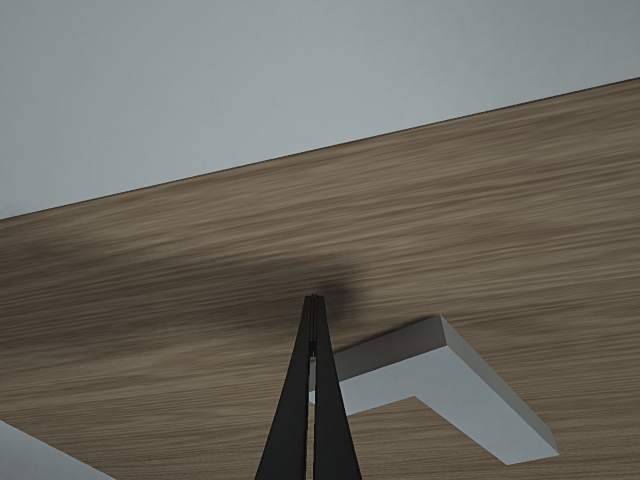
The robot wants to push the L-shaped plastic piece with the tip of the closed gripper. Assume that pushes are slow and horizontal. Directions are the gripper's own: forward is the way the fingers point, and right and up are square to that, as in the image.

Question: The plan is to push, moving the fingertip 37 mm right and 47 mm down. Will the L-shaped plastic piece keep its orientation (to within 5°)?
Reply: Yes
